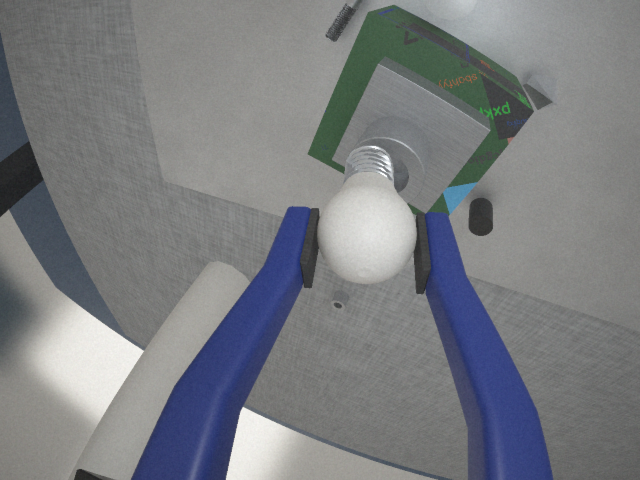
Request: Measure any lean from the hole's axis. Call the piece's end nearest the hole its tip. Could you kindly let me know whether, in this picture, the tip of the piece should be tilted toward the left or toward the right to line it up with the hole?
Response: The tip should be tilted toward the right.
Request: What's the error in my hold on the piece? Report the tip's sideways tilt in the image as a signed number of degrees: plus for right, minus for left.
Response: -14°
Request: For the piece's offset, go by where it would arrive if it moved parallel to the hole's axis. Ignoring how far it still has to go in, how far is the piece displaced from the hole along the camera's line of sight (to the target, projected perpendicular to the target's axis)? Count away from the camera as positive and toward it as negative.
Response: -3 mm
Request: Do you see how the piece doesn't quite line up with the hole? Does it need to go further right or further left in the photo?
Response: It needs to go further right.
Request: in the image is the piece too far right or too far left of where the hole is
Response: too far left
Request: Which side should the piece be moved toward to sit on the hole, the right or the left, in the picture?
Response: right
